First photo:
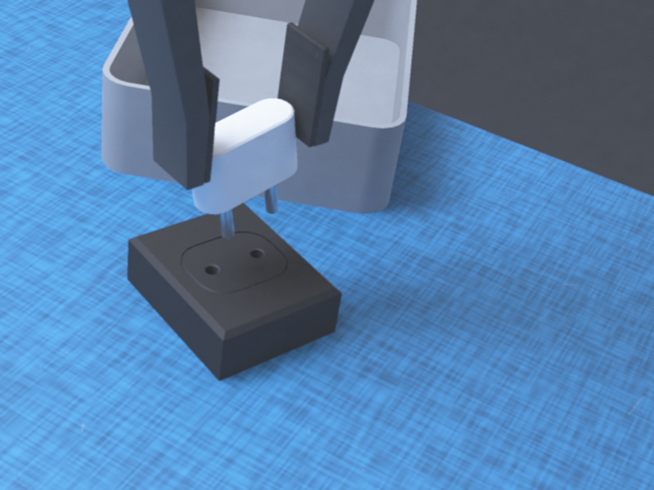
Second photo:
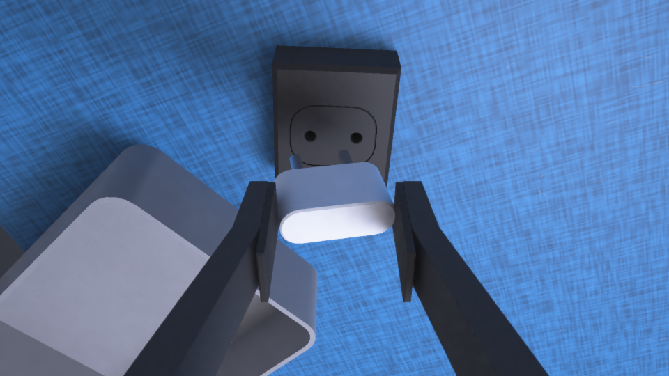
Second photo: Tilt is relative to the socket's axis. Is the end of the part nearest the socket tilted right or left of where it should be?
left

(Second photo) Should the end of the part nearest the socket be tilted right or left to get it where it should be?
right

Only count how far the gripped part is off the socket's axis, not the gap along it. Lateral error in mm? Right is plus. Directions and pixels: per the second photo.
-5.3 mm

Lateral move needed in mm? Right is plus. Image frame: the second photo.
5.3 mm

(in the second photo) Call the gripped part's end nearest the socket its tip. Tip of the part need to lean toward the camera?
No

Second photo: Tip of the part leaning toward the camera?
Yes

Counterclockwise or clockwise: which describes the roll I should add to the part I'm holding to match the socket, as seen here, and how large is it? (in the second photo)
Clockwise, 3°.

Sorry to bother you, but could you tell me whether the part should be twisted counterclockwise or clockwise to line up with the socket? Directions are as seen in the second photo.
Clockwise
